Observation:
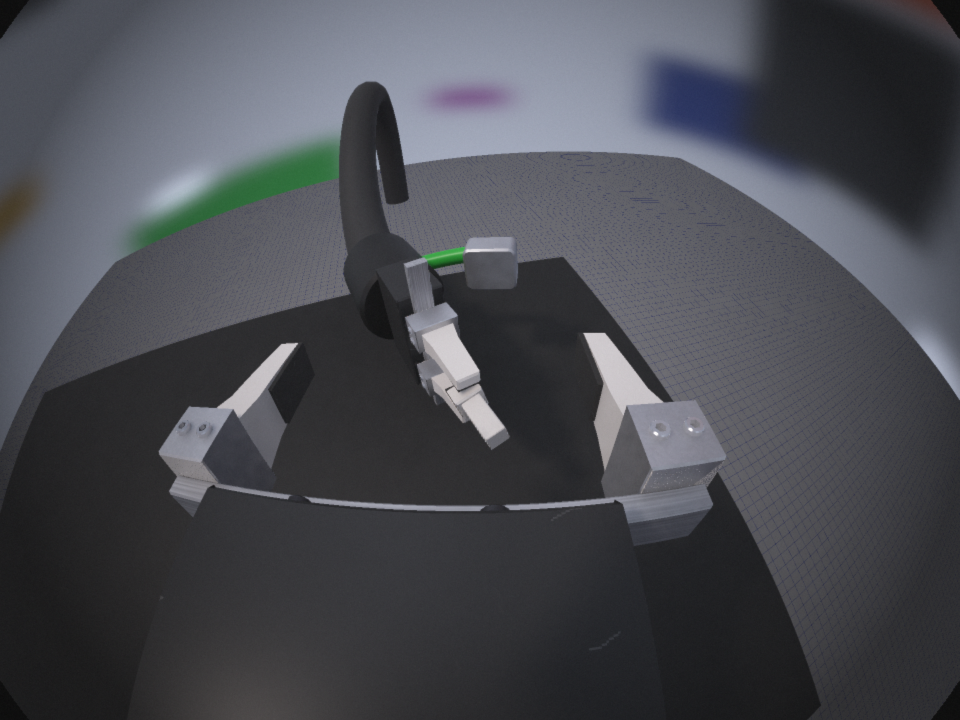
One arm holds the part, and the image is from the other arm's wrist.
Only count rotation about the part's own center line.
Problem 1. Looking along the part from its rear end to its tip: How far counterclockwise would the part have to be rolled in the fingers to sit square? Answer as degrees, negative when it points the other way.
+14
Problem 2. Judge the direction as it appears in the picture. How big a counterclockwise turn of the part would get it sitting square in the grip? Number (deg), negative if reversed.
-14
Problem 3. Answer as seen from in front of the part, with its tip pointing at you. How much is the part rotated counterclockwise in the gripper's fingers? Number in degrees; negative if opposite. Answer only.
+14
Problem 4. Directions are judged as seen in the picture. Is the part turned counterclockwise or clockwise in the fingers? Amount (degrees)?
Counterclockwise, 14°
